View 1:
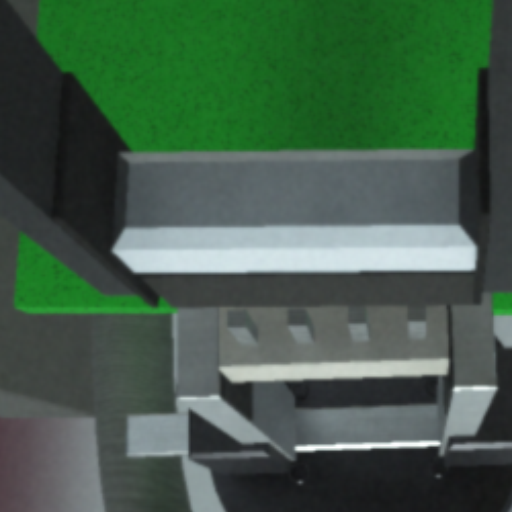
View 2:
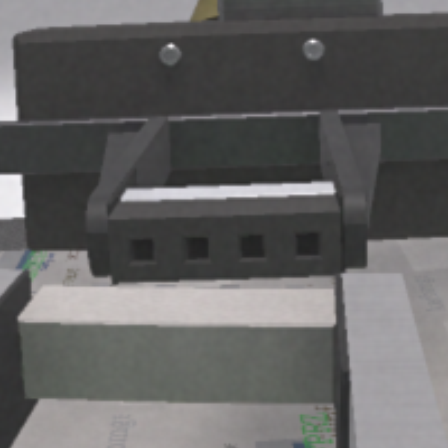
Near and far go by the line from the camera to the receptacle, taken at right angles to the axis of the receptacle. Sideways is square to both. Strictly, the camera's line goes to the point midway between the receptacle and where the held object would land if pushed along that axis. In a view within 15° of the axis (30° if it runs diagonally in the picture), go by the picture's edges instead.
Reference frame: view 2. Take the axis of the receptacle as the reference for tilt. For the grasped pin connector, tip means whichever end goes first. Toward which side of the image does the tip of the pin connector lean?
Right

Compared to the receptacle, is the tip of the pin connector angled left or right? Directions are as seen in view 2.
Right.

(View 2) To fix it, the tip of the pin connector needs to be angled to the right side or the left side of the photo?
It needs to be angled to the left side.

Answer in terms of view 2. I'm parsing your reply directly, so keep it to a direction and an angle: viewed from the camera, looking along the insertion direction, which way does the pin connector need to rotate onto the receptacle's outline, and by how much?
counterclockwise 2°

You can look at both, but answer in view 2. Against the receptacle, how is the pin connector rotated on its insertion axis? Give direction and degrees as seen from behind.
Clockwise 2°

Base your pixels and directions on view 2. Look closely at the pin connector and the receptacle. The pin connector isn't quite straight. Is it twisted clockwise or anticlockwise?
clockwise

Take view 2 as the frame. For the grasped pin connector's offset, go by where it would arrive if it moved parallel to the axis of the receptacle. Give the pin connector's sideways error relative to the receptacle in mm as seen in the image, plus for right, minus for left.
-2.2 mm
